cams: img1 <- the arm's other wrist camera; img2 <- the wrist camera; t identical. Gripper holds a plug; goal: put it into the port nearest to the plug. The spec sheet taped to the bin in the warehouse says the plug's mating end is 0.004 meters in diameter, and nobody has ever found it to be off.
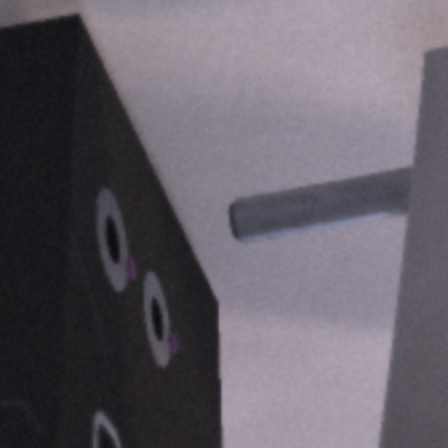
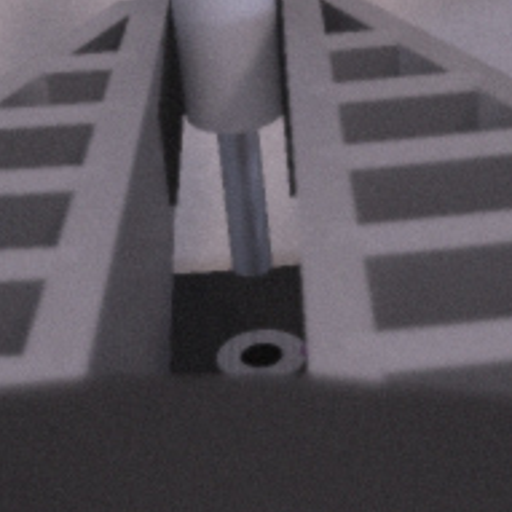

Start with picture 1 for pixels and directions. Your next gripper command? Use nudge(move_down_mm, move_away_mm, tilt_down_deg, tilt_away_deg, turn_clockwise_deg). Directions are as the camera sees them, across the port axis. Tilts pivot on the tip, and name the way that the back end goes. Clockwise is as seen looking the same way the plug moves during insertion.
nudge(-0.1, 0.1, 0, 0, 0)
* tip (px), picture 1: (232, 222)
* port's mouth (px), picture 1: (112, 239)
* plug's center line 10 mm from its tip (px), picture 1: (347, 202)
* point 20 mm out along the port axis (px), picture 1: (338, 202)
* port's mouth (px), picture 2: (261, 355)
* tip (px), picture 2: (252, 270)
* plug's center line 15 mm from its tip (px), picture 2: (238, 138)
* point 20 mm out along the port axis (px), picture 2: (245, 189)
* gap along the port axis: 10.7 mm
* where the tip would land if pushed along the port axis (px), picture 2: (261, 356)
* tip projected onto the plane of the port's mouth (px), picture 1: (112, 241)
